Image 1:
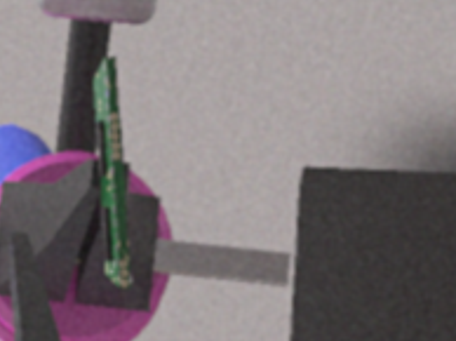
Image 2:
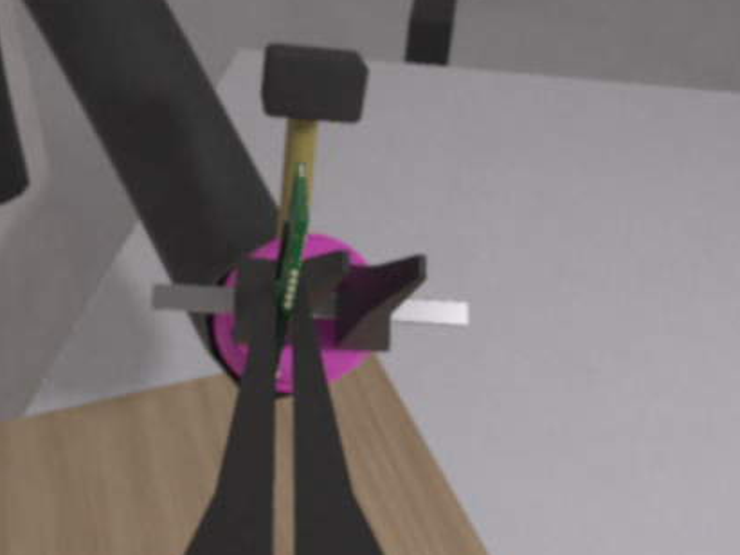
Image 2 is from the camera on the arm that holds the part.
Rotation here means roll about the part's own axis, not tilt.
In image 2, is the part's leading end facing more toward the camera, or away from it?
Away

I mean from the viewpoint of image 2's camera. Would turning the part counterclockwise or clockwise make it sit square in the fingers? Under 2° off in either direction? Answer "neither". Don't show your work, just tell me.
Counterclockwise

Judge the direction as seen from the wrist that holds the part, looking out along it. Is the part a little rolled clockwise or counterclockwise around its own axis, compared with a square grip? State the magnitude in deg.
10° clockwise
